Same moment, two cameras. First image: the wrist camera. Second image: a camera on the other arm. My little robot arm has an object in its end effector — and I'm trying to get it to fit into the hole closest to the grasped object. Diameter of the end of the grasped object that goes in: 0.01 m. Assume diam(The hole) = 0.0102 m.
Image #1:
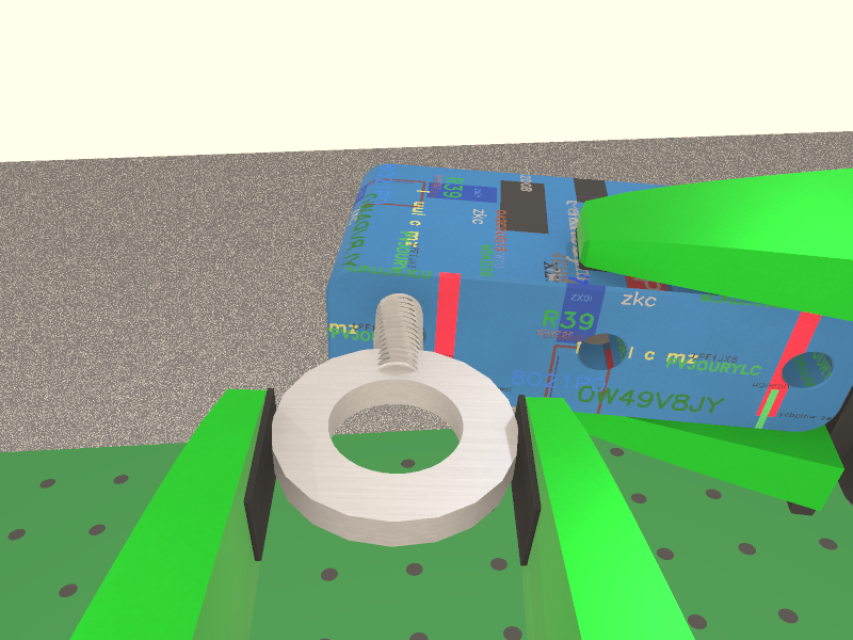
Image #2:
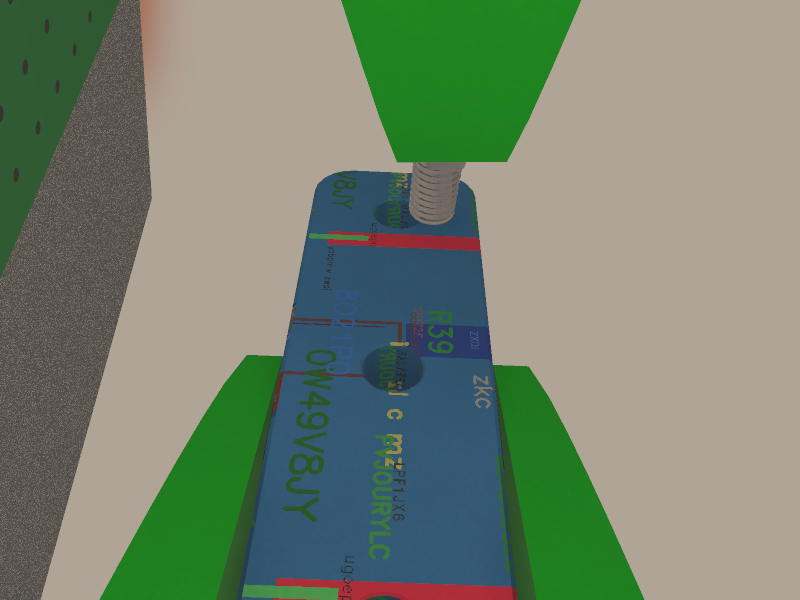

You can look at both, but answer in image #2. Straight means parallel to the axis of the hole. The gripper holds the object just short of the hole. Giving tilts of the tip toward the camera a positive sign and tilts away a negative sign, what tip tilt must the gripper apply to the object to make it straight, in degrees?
+5°

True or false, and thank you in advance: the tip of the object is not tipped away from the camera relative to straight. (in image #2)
False

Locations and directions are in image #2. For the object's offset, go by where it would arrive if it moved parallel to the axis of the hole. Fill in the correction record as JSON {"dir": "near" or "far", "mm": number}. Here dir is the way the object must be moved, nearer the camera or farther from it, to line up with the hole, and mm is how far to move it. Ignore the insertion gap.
{"dir": "near", "mm": 0.8}

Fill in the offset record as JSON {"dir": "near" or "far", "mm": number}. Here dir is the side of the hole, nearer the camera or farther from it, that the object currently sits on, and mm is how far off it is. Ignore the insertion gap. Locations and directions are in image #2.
{"dir": "far", "mm": 0.8}

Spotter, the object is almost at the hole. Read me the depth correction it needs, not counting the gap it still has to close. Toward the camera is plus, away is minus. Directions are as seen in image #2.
+0.8 mm

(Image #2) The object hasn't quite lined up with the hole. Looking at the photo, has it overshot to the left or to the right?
It has overshot to the right.

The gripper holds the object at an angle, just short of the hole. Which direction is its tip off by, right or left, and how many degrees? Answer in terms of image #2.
Left, 2 degrees

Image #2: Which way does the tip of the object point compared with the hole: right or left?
Left

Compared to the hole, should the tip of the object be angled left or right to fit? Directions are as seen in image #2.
Right.
